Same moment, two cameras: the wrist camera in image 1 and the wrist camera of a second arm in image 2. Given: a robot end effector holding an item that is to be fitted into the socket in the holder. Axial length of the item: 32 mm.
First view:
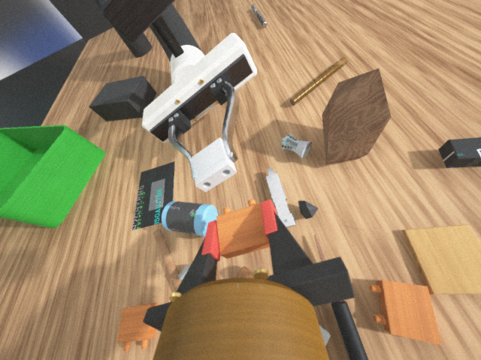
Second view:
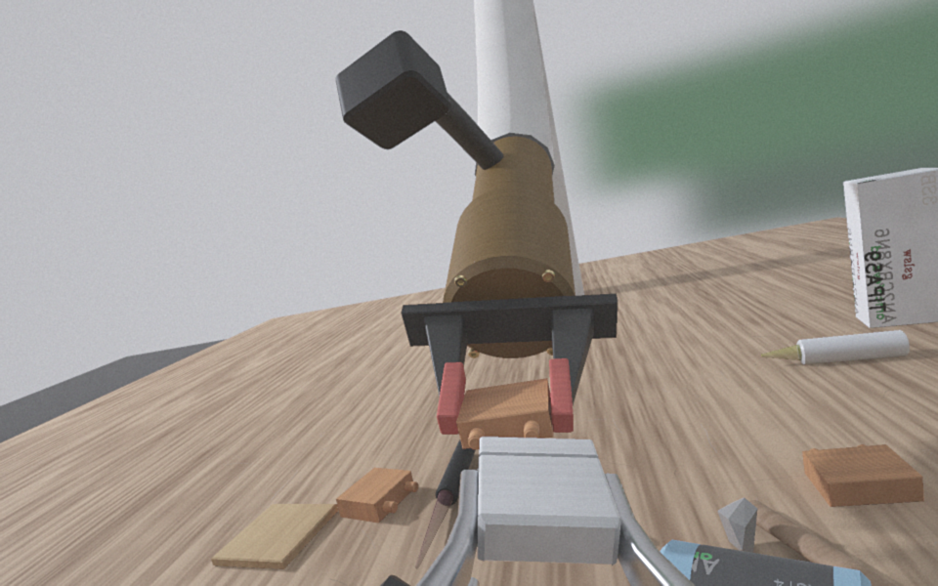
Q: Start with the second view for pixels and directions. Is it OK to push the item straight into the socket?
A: No. Swing the item's rear end 6 degrees to the left, pivoting on its leading end. Twist it 13 degrees anticlockwise, as seen from its rear end. Shift the item 9 mm to the right and 8 mm nearer to the camera. Then push it straight in.
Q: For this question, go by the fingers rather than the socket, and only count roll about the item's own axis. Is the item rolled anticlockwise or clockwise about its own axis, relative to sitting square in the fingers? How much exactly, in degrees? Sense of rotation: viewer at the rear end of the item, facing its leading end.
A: Clockwise, 7 degrees
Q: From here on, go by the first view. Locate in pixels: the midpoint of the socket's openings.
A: (216, 179)
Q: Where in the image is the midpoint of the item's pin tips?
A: (238, 204)
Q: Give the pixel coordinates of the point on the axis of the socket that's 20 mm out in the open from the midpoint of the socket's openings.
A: (221, 201)
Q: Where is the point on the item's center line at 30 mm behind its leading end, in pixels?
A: (247, 248)
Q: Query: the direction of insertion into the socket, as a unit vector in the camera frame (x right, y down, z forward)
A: [-0.26, -0.76, 0.59]
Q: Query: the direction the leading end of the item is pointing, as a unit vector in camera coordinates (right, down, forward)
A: [-0.18, -0.81, 0.56]
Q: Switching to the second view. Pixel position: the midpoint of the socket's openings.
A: (535, 458)
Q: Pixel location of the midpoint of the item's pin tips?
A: (503, 440)
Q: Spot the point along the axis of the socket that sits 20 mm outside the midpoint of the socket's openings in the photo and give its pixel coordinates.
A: (529, 421)
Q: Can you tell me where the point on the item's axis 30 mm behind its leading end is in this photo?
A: (508, 398)
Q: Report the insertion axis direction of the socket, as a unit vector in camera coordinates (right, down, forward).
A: [-0.03, 0.26, -0.96]
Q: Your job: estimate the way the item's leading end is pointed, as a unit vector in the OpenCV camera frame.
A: [-0.13, 0.26, -0.96]
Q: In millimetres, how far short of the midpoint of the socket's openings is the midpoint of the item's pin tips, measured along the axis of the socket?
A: 24 mm
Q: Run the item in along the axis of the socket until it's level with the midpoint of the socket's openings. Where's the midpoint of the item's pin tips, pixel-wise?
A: (505, 485)
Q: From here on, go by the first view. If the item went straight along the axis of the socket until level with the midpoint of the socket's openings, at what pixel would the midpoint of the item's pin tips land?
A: (231, 179)
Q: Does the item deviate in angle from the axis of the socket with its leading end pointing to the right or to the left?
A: Right
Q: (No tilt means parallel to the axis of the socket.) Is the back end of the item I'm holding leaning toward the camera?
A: No.
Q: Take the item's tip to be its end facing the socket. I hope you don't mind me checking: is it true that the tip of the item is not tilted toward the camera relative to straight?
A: No
